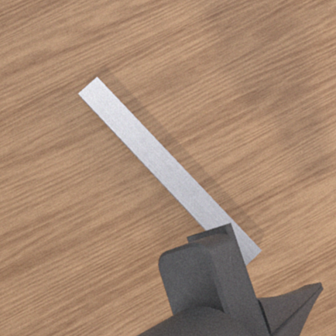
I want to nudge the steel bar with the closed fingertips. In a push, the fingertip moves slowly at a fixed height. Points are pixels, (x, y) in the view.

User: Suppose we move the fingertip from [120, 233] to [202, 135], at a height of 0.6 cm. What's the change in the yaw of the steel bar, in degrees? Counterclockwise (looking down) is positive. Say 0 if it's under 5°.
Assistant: 29
